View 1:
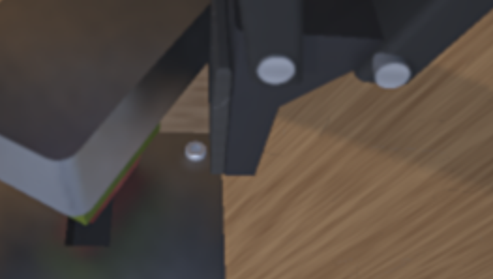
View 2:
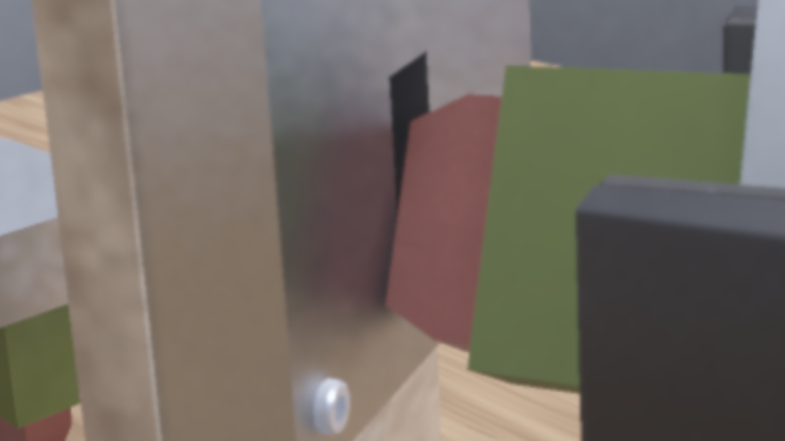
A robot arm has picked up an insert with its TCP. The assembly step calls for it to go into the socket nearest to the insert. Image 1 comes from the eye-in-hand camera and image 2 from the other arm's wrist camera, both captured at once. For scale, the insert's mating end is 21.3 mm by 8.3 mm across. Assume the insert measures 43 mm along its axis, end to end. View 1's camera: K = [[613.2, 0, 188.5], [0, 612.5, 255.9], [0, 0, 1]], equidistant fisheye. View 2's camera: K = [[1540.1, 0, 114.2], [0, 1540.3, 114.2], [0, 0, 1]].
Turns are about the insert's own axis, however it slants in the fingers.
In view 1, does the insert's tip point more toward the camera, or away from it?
Away

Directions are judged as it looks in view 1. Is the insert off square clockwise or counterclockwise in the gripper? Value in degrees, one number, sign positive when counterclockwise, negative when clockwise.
-30
